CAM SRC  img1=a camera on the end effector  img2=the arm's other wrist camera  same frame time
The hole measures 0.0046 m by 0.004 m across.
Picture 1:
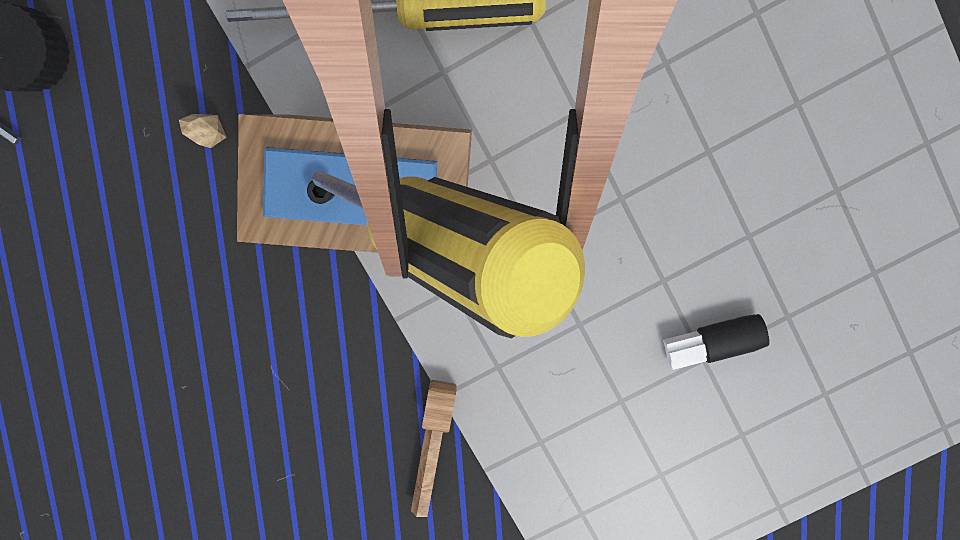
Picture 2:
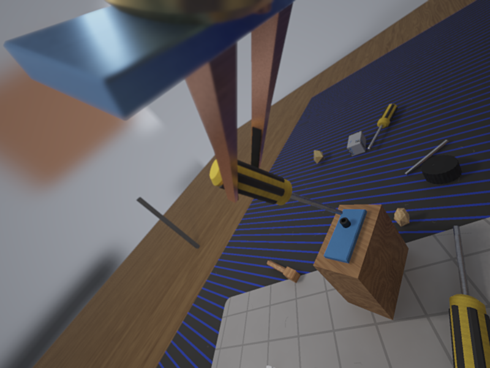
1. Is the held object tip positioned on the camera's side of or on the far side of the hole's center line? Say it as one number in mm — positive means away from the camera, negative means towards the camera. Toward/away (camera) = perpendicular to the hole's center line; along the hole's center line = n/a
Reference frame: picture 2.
-5.6
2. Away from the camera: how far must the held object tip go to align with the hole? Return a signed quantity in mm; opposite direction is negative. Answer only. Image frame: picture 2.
5.6
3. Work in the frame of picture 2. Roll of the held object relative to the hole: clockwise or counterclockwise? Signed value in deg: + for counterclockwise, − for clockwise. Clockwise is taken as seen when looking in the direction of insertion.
5
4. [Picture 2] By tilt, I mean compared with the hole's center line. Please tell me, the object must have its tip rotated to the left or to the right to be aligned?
To the left.
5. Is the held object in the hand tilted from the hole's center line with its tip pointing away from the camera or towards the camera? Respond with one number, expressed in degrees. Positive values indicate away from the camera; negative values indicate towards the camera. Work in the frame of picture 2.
19
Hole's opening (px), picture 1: (319, 191)
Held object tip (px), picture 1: (318, 178)
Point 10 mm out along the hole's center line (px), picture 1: (312, 194)
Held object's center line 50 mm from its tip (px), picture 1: (378, 205)
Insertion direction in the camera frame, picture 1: [0.00, -0.20, 0.98]
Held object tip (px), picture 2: (340, 212)
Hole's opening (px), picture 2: (343, 220)
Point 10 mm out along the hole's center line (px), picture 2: (338, 213)
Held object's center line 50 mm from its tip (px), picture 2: (300, 198)
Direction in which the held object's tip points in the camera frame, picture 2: [0.82, 0.28, 0.50]
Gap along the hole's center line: 14.3 mm
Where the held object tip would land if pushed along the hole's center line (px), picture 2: (348, 223)
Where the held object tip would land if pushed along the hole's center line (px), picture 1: (328, 174)
